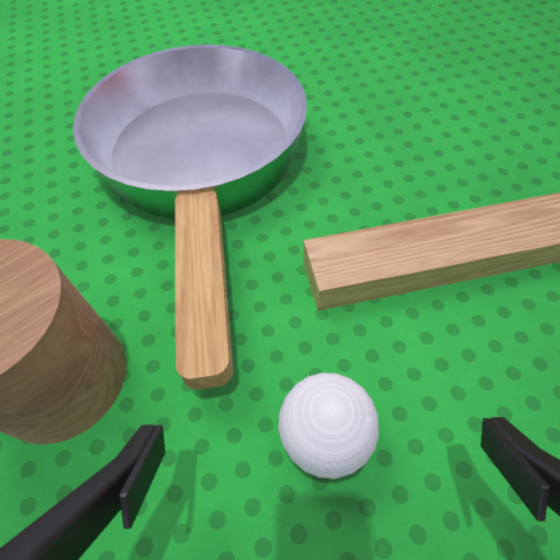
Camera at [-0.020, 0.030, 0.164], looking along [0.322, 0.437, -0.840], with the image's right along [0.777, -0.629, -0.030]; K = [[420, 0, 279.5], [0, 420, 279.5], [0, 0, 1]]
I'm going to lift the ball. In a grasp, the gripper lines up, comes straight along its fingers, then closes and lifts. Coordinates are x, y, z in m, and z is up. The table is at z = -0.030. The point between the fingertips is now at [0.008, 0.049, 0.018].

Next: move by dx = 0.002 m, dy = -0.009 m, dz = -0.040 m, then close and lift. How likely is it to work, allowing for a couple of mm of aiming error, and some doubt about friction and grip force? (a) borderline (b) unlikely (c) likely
b

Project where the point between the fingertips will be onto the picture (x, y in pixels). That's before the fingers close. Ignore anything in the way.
[335, 472]

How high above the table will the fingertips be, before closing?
0.008 m
